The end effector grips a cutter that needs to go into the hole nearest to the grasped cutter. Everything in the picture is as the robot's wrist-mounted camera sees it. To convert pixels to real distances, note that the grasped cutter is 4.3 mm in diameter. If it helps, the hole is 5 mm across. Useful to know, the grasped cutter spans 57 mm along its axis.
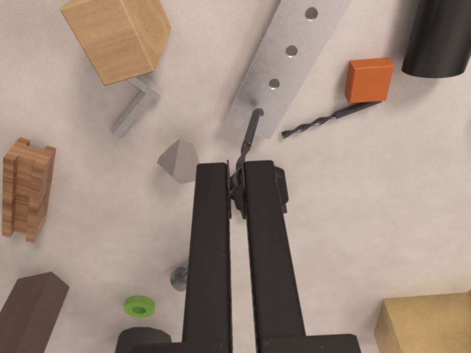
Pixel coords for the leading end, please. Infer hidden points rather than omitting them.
(256, 112)
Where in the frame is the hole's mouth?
(258, 112)
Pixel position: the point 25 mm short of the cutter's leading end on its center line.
(247, 144)
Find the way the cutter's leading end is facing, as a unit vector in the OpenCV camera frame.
[0.22, -0.71, 0.67]
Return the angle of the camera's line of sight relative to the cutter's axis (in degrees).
37
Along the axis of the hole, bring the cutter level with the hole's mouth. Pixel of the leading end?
(256, 108)
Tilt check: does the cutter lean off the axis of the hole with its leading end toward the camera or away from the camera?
Toward
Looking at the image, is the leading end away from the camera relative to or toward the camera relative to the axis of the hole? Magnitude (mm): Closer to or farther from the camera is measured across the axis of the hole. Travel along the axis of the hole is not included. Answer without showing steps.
3 mm toward
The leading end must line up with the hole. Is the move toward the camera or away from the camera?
Away
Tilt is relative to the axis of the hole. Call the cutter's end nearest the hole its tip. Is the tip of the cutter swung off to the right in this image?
Yes.
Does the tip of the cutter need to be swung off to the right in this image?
No.
